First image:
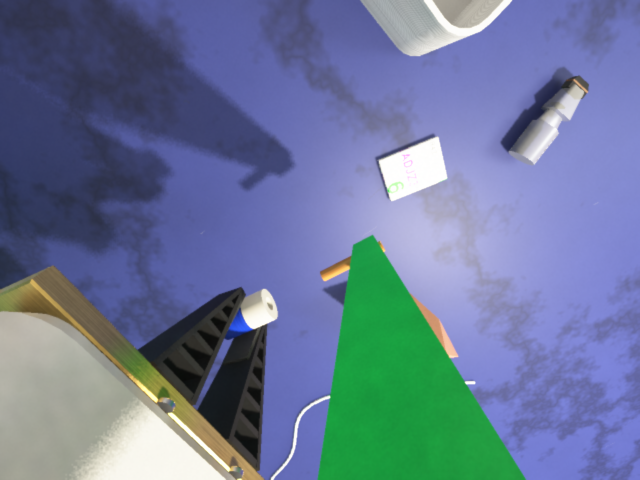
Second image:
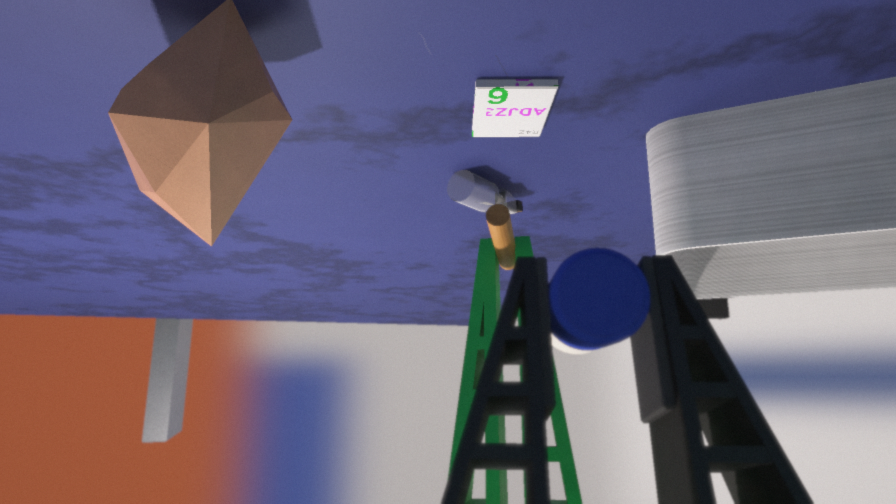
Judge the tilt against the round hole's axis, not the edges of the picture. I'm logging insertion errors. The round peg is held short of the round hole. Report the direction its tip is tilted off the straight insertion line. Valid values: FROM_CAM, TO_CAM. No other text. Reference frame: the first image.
FROM_CAM

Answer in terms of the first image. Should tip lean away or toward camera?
toward

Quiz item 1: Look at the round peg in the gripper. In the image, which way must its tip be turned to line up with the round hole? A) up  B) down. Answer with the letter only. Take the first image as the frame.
A

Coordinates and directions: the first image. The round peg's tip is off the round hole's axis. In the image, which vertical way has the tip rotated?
Down

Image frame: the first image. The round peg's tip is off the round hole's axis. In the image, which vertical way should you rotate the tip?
Up

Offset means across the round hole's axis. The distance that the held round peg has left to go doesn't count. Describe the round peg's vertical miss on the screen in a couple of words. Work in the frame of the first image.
Too far up

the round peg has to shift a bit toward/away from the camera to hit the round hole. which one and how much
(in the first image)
toward, 30 mm

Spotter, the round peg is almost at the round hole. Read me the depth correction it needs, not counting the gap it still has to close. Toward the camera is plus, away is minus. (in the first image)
+30 mm

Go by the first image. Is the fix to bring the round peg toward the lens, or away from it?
Toward the lens, 30 mm.
